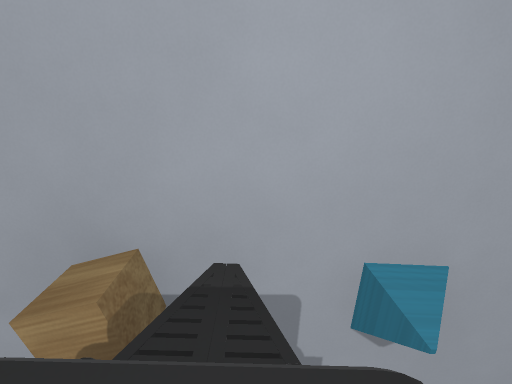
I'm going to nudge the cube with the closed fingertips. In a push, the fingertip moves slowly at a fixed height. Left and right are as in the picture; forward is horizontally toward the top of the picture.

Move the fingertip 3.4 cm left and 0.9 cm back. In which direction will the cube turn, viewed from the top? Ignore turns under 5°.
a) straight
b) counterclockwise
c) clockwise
a

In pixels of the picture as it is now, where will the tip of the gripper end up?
(138, 291)
